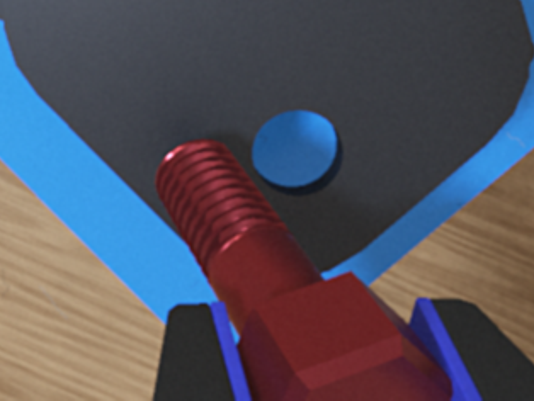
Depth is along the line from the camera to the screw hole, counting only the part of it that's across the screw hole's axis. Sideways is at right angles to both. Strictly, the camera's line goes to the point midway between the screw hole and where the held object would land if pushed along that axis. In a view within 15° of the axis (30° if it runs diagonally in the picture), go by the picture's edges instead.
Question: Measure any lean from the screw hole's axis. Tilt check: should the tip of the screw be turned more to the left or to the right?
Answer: right
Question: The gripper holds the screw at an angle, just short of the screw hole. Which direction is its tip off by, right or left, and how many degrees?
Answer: Left, 8 degrees
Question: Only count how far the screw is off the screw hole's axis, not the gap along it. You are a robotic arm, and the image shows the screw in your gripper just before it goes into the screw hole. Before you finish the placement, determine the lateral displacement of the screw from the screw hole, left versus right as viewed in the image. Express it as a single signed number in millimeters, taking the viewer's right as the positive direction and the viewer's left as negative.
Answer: -14 mm
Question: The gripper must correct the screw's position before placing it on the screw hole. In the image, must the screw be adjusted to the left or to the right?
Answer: To the right
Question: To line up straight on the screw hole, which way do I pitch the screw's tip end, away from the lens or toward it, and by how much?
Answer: Away from the lens, 19°
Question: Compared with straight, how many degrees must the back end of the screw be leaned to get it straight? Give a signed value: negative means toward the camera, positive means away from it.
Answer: -19°
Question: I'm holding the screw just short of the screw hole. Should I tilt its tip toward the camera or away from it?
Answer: Away from the camera.
